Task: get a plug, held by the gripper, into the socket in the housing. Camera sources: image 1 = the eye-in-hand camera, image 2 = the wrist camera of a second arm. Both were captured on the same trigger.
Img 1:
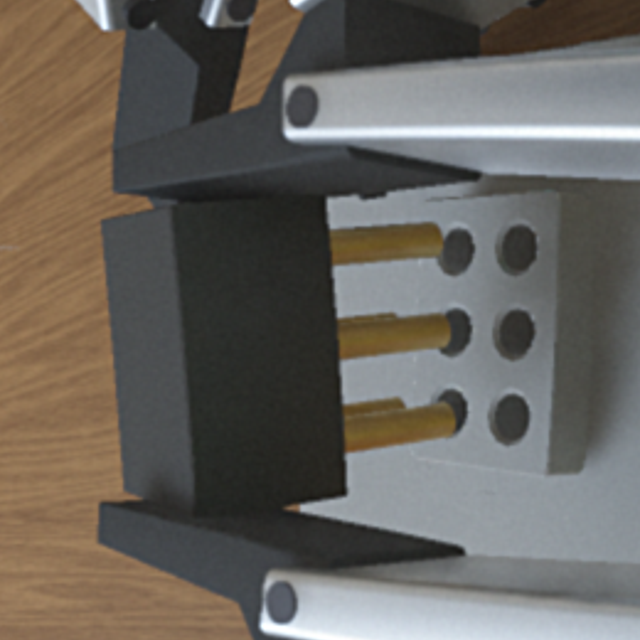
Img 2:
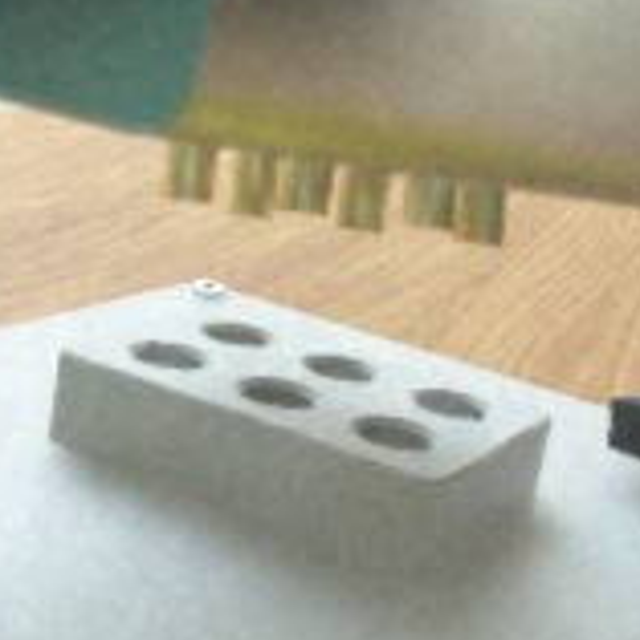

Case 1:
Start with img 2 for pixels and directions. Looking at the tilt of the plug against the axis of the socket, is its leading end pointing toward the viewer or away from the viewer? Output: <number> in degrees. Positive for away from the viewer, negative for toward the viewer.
-16
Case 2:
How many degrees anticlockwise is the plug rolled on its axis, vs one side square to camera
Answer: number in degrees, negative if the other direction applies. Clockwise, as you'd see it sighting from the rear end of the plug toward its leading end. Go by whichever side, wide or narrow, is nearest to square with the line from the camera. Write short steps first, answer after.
Across its leading end, its midline runs from [203, 208] to [471, 238]
Square to the camera, that would run from [183, 200] to [479, 244]
So it's rolled about 26° clockwise
So: -26
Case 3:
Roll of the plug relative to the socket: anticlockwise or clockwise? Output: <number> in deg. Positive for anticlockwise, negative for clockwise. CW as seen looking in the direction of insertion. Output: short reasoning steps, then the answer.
Across its leading end, its midline runs from [203, 208] to [471, 238]
Matched to the socket, that would run from [204, 208] to [470, 238]
So it's rolled about 1° anticlockwise
So: 1
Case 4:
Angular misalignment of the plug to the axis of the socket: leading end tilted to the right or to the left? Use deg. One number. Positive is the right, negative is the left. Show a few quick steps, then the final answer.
Leading end at [331, 222]
10 mm back along its center line: [347, 115]
If it were straight, that would be at [350, 115]
The difference has a component of 2.7 px to the left
At about 11.07 px/mm, that's 2.7 / 11.07 = 0.2 mm
Its rear end leans asin(0.2 / 10) = 1° that way, so its leading end points to the right
So: 1
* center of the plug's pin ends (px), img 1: [416, 329]
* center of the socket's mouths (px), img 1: [482, 330]
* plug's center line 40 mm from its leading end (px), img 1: [150, 359]
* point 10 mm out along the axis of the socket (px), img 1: [438, 327]
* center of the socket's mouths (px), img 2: [311, 379]
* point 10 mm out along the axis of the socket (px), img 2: [329, 278]
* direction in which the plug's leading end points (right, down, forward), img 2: [-0.15, 0.99, -0.04]
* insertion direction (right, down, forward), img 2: [-0.17, 0.96, 0.24]
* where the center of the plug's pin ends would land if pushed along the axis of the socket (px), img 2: [304, 379]
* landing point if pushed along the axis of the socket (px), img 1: [485, 334]
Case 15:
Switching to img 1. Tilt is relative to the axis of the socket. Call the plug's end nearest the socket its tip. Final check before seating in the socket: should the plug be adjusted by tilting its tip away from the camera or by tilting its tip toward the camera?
It should be adjusted by tilting its tip 13° away from the camera.
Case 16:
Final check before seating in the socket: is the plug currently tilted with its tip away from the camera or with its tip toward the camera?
It is tilted with its tip 13° toward the camera.
